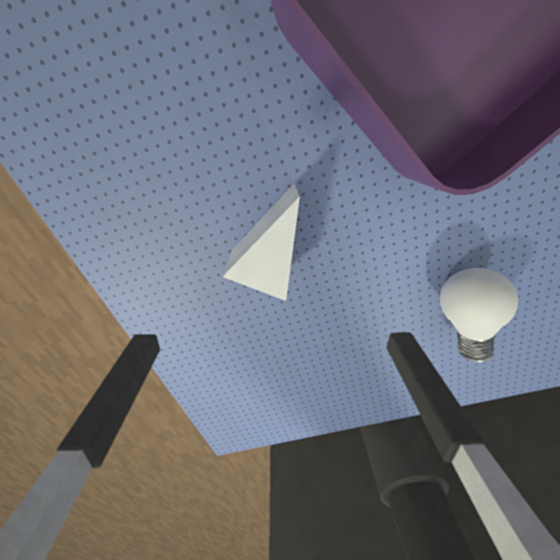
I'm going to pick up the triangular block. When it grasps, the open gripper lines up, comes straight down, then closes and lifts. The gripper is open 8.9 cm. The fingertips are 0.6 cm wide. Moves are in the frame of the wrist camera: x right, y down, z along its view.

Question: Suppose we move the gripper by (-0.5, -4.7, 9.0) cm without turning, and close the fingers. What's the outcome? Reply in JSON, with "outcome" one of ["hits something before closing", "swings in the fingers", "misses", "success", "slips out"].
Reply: {"outcome": "success"}

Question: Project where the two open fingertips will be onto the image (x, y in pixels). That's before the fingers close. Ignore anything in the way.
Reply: (207, 247) and (331, 247)

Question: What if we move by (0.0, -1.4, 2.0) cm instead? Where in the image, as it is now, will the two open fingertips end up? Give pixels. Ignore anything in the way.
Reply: (178, 300) and (370, 300)

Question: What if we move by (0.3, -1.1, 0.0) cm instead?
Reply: (165, 313) and (393, 311)
